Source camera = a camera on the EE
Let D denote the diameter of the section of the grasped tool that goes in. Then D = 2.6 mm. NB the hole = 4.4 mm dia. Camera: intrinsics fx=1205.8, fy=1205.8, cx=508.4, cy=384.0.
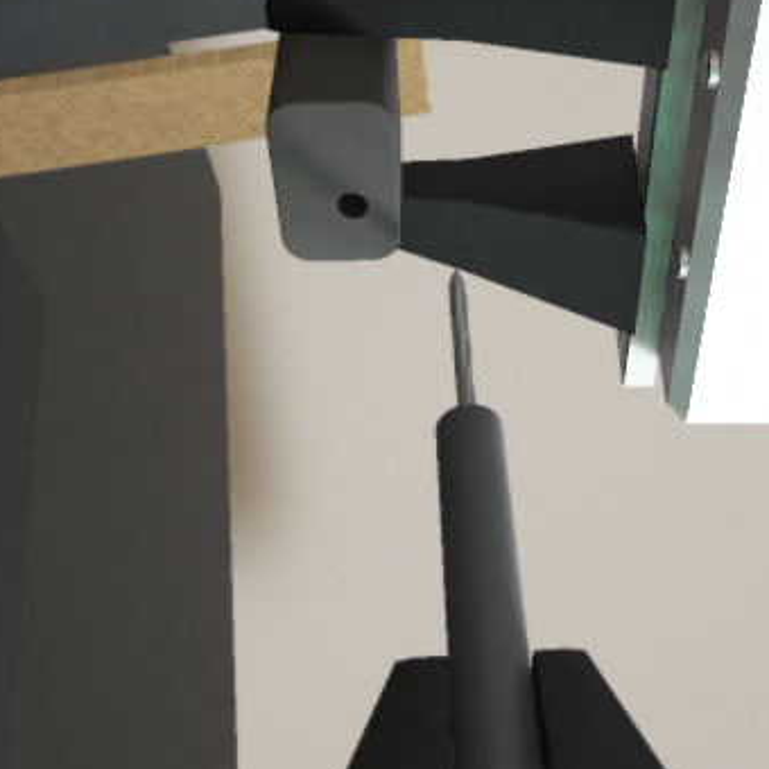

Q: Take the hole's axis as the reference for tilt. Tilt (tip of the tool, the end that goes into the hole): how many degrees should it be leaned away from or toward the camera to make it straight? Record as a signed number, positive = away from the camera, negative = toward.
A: -5.6°

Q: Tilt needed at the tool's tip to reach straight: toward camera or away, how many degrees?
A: Toward, 5.6°

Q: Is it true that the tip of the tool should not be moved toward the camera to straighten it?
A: No

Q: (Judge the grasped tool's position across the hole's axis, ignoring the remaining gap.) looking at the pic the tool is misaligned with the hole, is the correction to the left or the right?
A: to the left

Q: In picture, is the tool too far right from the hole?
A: Yes

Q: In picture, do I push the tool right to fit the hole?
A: No

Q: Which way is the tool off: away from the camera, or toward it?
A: away

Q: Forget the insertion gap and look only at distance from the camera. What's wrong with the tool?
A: Too far from the camera.
